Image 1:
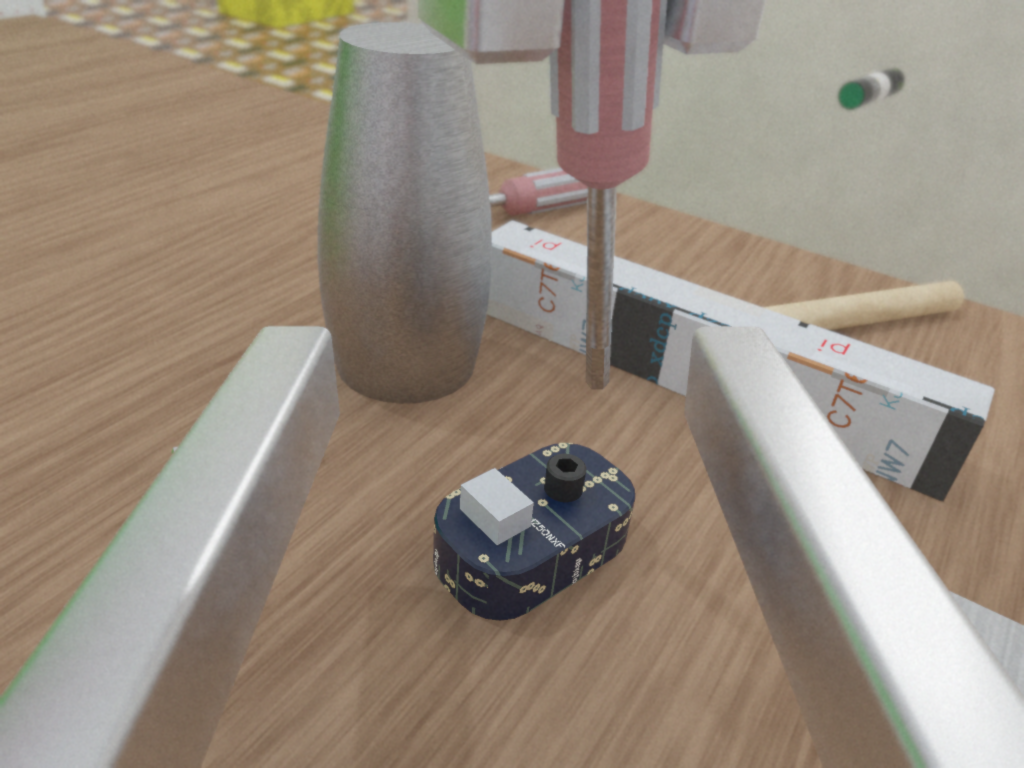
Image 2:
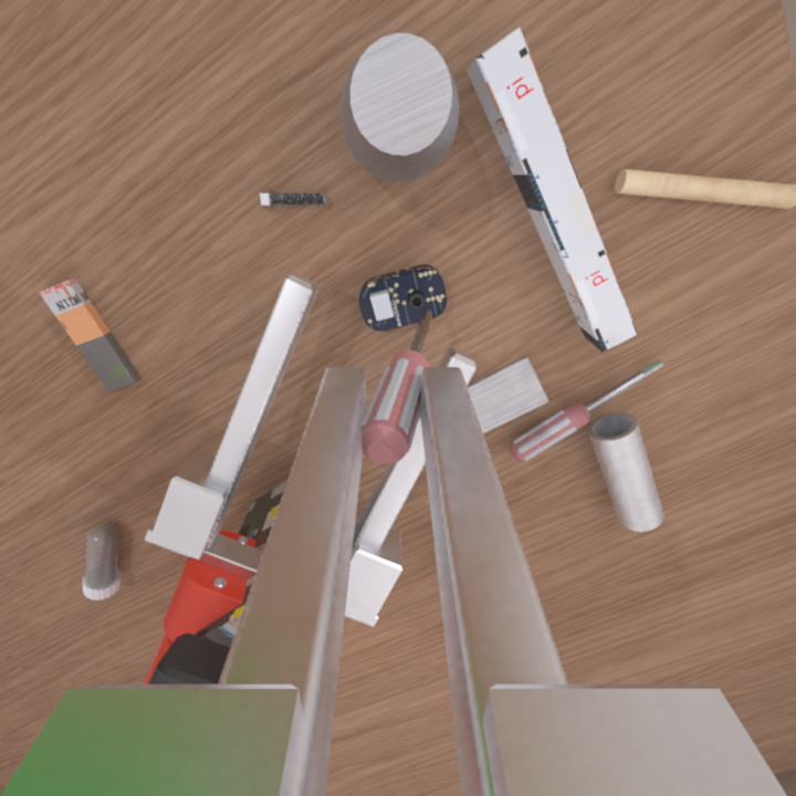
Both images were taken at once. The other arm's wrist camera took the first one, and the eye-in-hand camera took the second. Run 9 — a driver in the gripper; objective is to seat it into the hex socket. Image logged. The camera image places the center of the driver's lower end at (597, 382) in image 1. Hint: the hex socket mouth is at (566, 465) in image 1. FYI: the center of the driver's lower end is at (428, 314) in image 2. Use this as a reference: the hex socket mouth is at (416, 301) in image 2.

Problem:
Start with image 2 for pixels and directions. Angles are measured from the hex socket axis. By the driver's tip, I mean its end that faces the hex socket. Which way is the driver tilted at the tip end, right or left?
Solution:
Right
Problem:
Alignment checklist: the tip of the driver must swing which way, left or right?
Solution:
left
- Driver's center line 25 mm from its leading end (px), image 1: (600, 267)
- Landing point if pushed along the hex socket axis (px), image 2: (425, 302)
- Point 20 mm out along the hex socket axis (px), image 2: (419, 315)
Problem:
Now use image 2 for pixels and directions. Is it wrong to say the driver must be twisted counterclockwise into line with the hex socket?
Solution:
No
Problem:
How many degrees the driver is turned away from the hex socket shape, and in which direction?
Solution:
15° clockwise
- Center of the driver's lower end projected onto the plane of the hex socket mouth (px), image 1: (584, 461)
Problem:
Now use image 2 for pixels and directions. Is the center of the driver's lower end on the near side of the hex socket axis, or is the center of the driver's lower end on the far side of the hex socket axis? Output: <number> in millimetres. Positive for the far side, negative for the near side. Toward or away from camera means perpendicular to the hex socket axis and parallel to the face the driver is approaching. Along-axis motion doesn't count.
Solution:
+1.0
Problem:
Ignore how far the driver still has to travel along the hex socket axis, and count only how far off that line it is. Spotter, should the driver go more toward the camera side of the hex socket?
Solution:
Yes
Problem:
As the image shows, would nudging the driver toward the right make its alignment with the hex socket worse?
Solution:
Yes
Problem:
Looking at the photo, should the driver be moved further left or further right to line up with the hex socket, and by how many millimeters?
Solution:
Further left, 3.4 mm
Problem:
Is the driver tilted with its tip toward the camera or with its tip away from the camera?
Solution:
It's tilted 4° with its tip toward the camera.
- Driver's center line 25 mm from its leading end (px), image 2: (418, 341)
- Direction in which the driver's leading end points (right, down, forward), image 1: [0.06, 0.69, 0.72]
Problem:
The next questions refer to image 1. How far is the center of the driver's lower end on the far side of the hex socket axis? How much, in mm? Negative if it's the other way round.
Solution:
+1.9
